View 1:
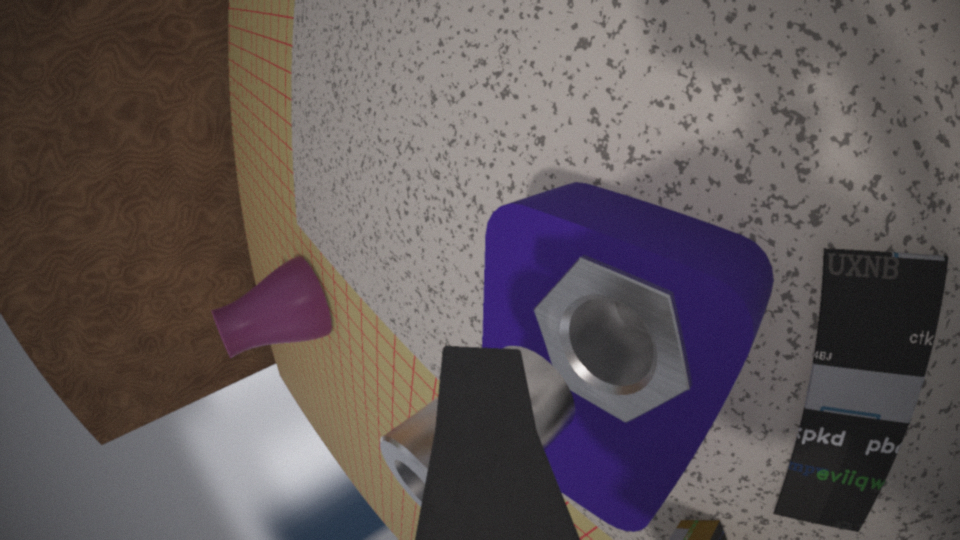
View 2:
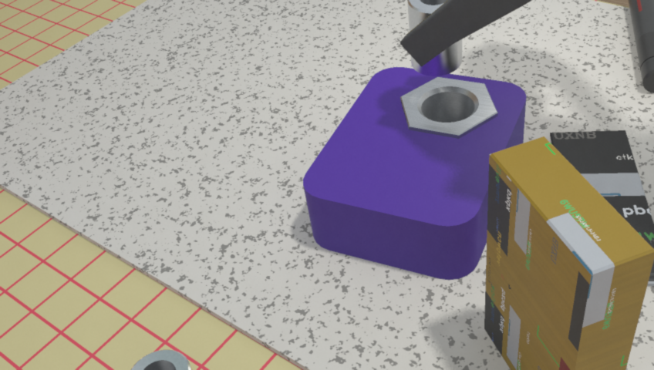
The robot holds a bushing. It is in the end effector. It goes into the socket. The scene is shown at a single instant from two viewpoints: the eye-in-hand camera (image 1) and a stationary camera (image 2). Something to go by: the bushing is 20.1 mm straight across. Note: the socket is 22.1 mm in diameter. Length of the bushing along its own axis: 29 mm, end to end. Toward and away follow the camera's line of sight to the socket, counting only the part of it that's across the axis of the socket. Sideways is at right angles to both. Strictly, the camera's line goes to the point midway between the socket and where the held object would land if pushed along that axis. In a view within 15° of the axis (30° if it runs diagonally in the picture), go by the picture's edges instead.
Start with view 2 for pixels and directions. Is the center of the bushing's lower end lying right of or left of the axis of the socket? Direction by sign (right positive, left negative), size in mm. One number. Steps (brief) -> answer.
Leading end at [436, 60], socket at [447, 103]
Gap along the axis ≈ 20.9 mm
Pushed straight in, it lands at [437, 103]
Its miss has a component of 10.0 px left
Scale that way ≈ 2.44 px/mm
Offset = 10.0 / 2.44 = 4.1 mm
Answer: -4.1

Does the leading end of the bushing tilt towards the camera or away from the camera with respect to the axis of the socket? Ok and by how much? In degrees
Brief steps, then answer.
Leading end at [436, 60]
20 mm back along its center line: [435, 17]
If it were straight, that would be at [435, 15]
The difference has a component of 1.9 px towards the camera
At about 1.34 px/mm, that's 1.9 / 1.34 = 1.4 mm
Its rear end leans asin(1.4 / 20) = 4° that way, so its leading end points away from the camera
Answer: Away, 4°

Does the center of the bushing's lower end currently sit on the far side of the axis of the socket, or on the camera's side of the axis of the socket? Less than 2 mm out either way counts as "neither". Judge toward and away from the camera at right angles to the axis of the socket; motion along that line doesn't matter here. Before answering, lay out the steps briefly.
View 2: leading end at [436, 60], socket at [447, 103]
View 1: leading end at [531, 390], socket at [605, 347]
Let g be the gap along the axis, d the offset away from view 2's camera, and s the offset to the right in view 2
s ≈ -4.1 mm
In view 2 it looks 17.3 mm out along the axis: 0.81 g + 0.59 d = 17.3
In view 1 it looks 15.9 mm out along the axis: 0.68 g - 0.52 d - 0.52 s = 15.9
Solving: g = 20.8 mm, d = 0.7 mm
Answer: neither

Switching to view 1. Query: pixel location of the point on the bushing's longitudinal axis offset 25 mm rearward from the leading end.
[435, 472]

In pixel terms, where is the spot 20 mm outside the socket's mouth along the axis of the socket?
[552, 395]

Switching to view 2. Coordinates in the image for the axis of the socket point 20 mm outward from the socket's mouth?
[446, 62]

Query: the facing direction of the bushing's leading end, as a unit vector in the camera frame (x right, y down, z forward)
[0.13, 0.69, 0.71]

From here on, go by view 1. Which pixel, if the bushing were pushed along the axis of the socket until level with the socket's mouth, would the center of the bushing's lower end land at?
[589, 341]
